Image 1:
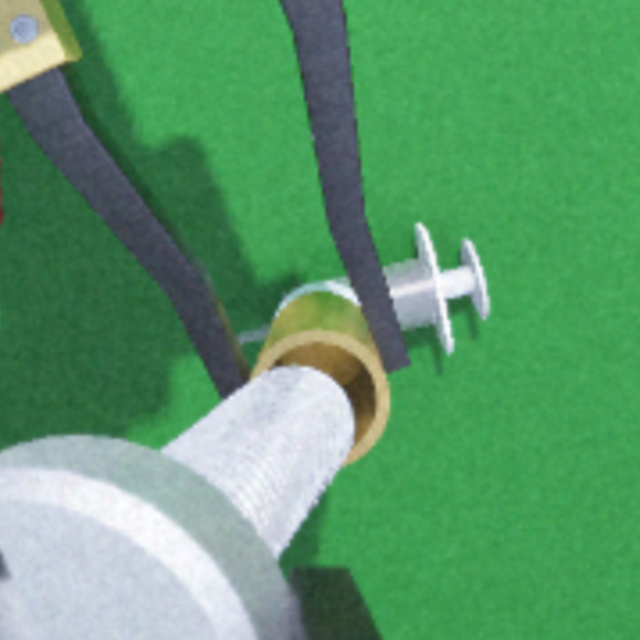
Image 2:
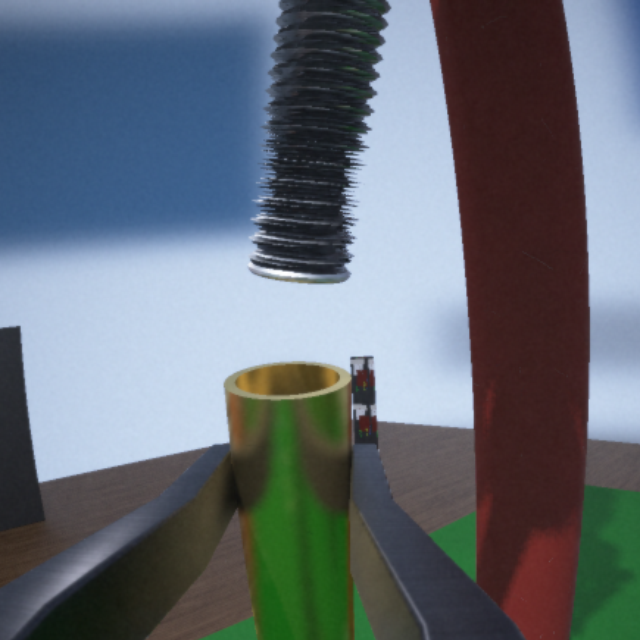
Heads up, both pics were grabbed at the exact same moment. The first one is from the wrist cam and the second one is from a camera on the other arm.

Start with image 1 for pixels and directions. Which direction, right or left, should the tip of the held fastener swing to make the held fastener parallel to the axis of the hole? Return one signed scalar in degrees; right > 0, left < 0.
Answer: -8
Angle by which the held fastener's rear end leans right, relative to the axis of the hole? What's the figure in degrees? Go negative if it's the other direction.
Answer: -8
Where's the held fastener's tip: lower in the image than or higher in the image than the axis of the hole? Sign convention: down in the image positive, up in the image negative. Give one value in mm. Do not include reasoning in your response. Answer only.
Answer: 0.1
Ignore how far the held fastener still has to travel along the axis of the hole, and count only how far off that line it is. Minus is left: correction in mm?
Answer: 3.4 mm
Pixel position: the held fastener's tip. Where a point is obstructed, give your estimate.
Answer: x=296, y=423
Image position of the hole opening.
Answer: x=318, y=400
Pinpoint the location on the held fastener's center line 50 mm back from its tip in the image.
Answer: x=227, y=497
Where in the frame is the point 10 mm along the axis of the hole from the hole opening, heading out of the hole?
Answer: x=317, y=410
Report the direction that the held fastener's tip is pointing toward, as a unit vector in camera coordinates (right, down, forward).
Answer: [0.25, -0.30, 0.92]
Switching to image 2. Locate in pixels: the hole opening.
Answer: x=287, y=378
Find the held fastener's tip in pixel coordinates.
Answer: x=298, y=274
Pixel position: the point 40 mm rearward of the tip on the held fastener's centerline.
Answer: x=325, y=64
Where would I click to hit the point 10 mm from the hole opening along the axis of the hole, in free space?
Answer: x=285, y=329
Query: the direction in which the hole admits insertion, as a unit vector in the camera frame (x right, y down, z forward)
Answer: [0.00, 0.91, 0.41]
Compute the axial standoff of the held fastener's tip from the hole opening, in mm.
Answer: 21.0 mm
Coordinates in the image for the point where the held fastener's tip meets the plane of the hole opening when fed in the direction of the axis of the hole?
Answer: x=302, y=379
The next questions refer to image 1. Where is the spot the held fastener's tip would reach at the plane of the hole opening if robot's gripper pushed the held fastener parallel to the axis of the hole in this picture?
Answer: x=299, y=400
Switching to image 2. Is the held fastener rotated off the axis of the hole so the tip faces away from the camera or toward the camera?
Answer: away
